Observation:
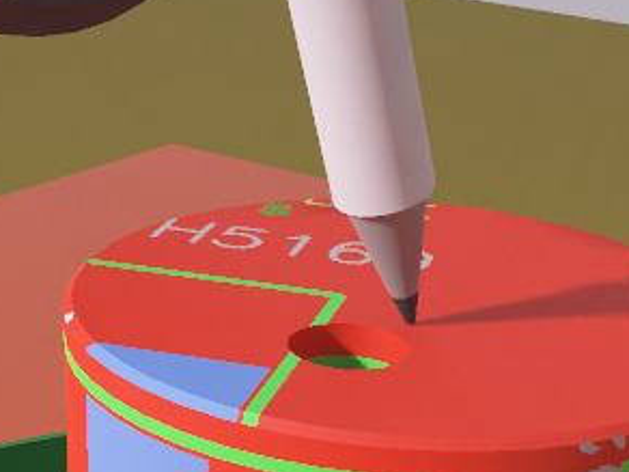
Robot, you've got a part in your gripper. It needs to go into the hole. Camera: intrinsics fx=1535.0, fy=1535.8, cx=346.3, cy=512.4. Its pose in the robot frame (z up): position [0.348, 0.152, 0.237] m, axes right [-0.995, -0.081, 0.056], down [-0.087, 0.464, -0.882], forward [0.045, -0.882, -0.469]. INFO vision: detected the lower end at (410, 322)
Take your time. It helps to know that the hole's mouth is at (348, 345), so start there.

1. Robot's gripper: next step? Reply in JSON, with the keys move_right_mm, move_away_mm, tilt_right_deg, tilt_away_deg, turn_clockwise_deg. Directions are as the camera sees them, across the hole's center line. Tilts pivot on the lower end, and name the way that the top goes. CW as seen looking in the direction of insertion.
{"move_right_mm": -7.5, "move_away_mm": -8.5, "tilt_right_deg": 14, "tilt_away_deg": 11, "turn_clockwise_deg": 0}

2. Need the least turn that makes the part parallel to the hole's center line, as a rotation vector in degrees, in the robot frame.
[11, -14, 0]

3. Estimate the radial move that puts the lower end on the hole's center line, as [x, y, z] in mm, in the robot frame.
[7.2, 8.8, 0.0]

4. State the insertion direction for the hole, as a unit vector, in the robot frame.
[0.00, 0.00, -1.00]

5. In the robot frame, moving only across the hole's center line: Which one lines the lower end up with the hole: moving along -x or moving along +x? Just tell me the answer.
+x

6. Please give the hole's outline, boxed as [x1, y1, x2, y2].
[287, 323, 409, 369]

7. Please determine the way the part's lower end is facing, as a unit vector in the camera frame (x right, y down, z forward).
[0.20, 0.77, 0.60]

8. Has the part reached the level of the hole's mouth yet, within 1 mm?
yes

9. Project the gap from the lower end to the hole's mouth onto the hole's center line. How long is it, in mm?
0 mm

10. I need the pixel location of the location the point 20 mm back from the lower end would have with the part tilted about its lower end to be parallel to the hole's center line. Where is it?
(423, 165)

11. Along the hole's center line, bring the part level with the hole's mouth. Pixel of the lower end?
(410, 324)
